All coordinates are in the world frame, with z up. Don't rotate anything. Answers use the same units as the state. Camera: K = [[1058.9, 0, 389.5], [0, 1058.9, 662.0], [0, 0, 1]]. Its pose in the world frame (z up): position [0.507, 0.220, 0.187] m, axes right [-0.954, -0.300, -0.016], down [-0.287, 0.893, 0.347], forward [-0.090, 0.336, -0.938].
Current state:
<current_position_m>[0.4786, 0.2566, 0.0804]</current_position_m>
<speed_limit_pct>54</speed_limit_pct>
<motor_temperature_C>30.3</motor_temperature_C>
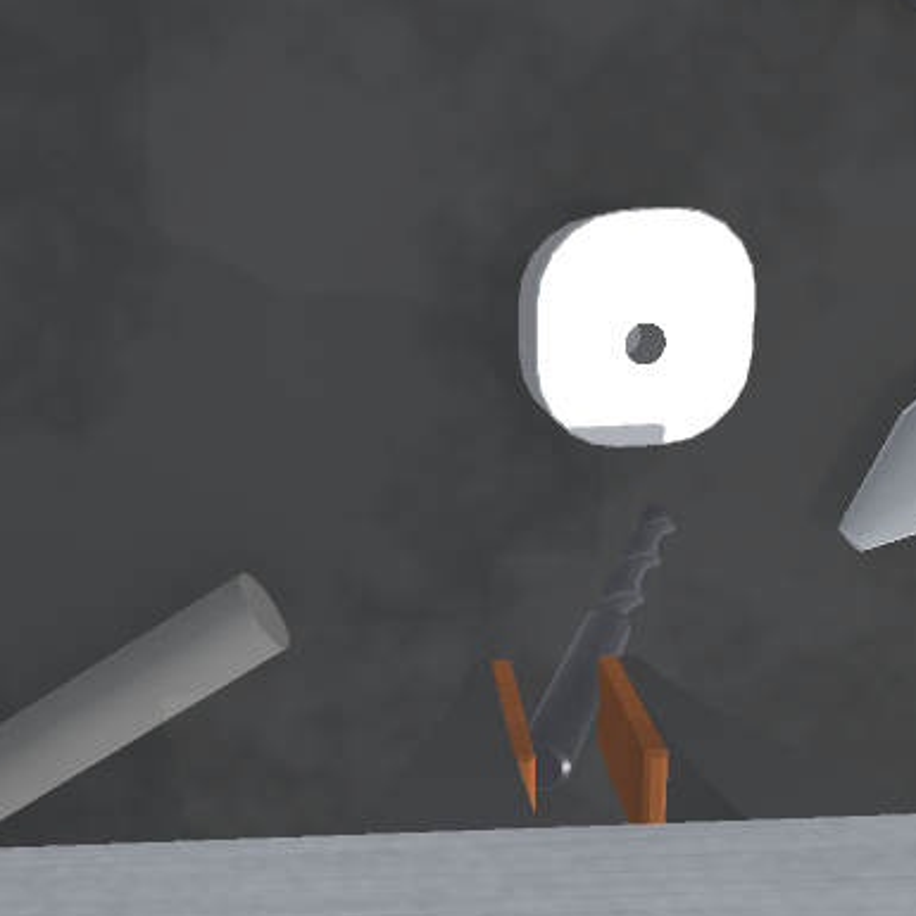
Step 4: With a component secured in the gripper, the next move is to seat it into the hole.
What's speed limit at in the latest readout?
54%

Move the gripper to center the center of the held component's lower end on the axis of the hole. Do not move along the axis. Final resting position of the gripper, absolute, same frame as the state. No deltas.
[0.4900, 0.2335, 0.0804]
